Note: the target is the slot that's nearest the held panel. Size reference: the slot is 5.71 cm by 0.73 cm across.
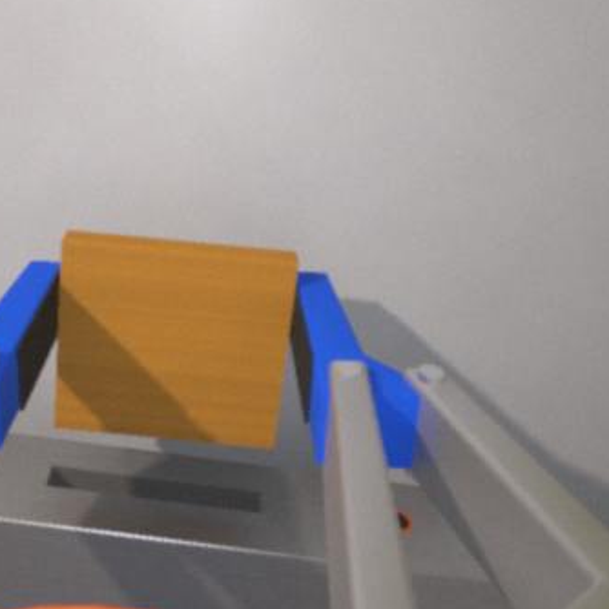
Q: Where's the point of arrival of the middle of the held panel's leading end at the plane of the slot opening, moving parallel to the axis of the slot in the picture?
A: [156, 485]

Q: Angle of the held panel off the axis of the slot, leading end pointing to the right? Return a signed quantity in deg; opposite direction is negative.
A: 3

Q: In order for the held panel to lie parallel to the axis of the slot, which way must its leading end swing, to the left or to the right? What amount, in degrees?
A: 3° left

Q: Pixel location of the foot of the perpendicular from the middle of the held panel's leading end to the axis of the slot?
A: [164, 433]

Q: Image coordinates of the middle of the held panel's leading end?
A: [164, 430]

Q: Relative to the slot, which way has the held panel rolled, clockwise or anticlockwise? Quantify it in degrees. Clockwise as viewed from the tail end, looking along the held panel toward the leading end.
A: 1° clockwise

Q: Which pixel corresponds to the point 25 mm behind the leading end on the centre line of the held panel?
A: [172, 345]

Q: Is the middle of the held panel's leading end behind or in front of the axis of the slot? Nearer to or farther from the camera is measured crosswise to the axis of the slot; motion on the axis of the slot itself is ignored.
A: Behind

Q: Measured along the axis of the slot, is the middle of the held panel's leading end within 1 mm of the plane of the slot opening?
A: No

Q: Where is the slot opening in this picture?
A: [155, 489]

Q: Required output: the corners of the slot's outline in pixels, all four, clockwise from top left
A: [52, 465], [261, 492], [262, 513], [45, 485]

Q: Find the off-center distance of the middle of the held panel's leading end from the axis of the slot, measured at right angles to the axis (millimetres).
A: 1
